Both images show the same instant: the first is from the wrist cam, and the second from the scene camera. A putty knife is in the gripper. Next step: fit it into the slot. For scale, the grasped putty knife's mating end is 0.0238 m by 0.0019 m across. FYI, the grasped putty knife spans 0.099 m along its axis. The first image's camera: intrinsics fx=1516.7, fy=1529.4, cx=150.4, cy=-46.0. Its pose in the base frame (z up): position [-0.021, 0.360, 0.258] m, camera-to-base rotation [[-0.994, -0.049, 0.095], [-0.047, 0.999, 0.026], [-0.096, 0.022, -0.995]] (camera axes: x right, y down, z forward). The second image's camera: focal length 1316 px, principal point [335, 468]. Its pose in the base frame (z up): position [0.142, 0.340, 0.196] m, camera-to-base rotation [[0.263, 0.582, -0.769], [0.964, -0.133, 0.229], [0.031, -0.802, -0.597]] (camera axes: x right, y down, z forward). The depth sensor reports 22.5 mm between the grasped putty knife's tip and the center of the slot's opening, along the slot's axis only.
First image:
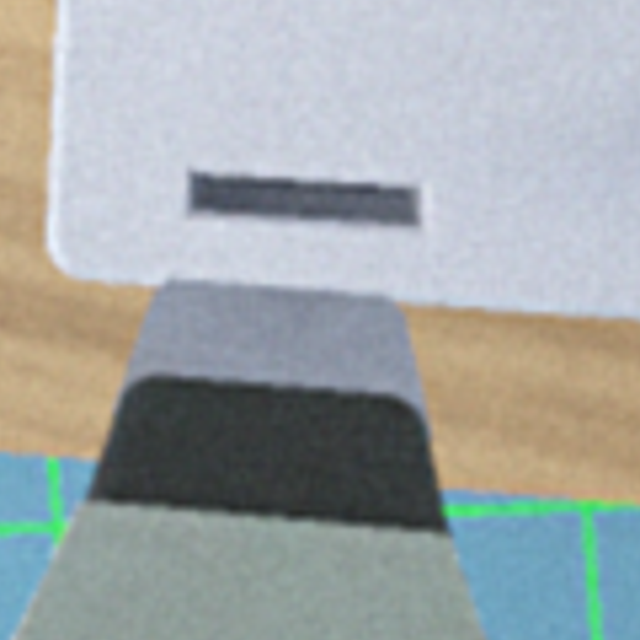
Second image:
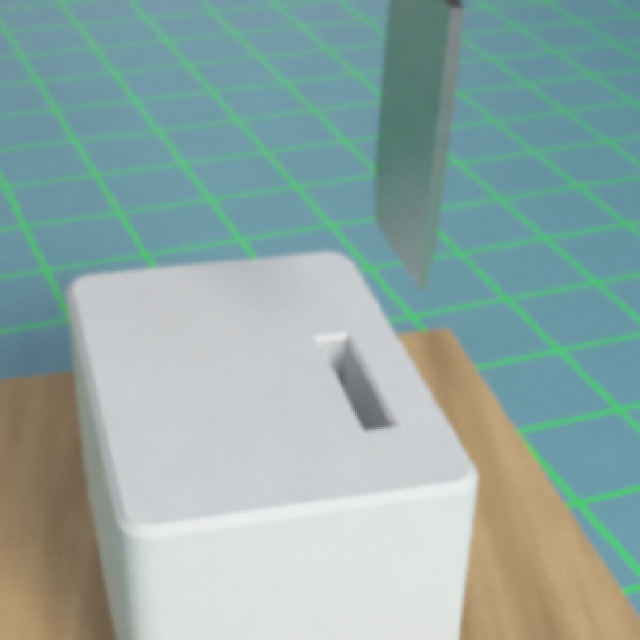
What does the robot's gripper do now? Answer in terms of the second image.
Shift the putty knife 5.6 mm to the left and 1.0 mm further from the camera. Then guide it straight in.
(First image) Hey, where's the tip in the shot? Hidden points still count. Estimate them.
[278, 290]
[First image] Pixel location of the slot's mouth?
[306, 200]
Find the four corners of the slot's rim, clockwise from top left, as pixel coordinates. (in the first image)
[192, 173], [425, 188], [423, 228], [190, 213]
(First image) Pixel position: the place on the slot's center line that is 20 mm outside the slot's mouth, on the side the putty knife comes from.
[308, 237]
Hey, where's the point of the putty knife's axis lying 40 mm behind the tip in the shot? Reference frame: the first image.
[269, 441]
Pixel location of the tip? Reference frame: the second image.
[399, 254]
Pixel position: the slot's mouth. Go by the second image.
[354, 379]
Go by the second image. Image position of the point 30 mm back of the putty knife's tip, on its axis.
[420, 48]
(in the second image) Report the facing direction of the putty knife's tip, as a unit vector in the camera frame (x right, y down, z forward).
[-0.06, 0.80, 0.59]
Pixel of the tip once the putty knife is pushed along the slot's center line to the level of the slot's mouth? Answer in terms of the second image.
[390, 384]
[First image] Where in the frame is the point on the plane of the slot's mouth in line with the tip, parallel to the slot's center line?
[281, 243]
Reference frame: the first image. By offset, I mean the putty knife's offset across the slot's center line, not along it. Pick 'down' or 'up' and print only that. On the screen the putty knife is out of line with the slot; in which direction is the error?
down
